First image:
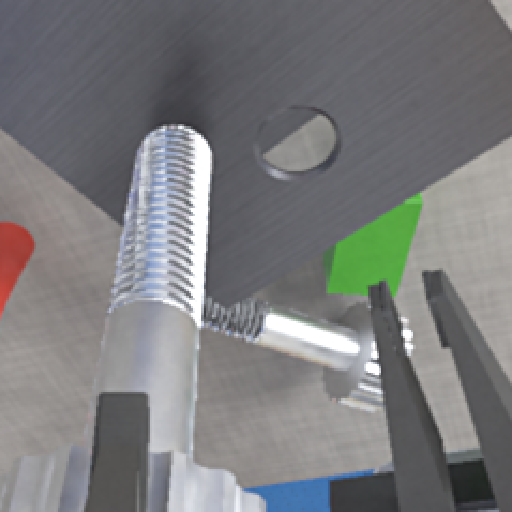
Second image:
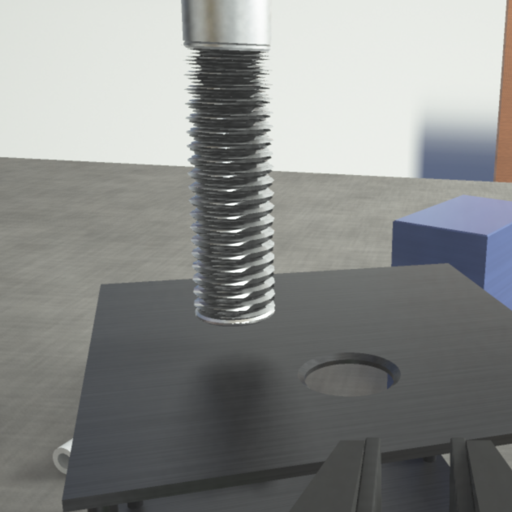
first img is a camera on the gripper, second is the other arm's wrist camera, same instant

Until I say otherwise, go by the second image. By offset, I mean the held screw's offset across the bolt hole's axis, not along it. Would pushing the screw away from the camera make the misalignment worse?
Yes
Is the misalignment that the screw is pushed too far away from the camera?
Yes
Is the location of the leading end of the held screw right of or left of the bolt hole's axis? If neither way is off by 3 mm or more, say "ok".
left
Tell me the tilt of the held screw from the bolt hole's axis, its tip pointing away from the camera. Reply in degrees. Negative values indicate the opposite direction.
0
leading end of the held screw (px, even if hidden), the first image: (174, 155)
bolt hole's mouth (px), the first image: (297, 144)
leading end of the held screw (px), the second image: (235, 313)
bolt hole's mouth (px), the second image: (349, 373)
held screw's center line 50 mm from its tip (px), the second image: (229, 109)
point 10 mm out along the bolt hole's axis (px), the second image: (350, 333)
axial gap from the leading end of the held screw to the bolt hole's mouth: 8.4 mm
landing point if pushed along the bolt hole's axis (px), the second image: (236, 344)
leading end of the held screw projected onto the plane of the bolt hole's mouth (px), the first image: (176, 138)
